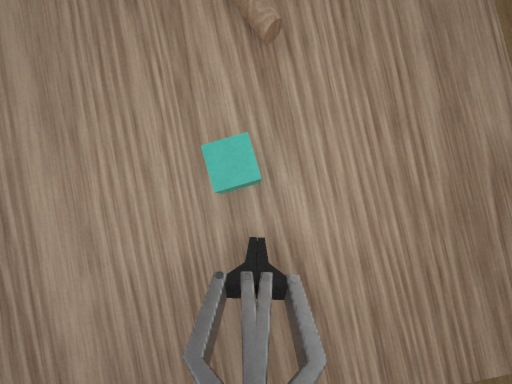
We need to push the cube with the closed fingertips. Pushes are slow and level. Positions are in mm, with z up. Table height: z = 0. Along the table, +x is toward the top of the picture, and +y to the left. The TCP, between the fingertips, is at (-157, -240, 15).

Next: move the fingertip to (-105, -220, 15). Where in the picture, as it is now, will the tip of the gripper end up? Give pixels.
(228, 170)

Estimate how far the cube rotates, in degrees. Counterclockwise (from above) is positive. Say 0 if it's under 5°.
-23

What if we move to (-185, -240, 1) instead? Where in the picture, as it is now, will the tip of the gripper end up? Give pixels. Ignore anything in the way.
(256, 276)
